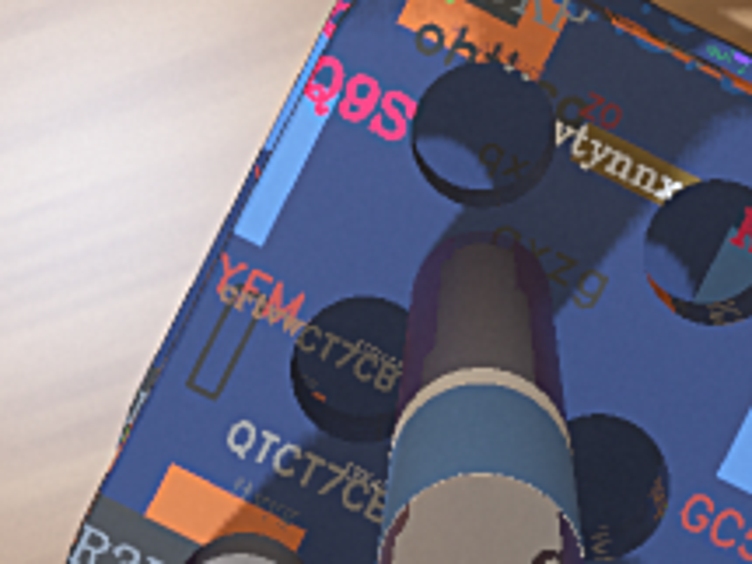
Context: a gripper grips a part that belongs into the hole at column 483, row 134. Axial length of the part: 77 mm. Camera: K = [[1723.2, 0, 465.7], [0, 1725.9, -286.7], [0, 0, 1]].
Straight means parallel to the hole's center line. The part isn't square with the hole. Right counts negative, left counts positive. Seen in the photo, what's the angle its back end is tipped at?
2°
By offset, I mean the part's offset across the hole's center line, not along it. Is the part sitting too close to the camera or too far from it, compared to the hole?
Too far
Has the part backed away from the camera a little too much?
Yes
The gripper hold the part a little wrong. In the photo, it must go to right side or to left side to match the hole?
Right side
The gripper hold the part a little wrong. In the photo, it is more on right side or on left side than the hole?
Left side
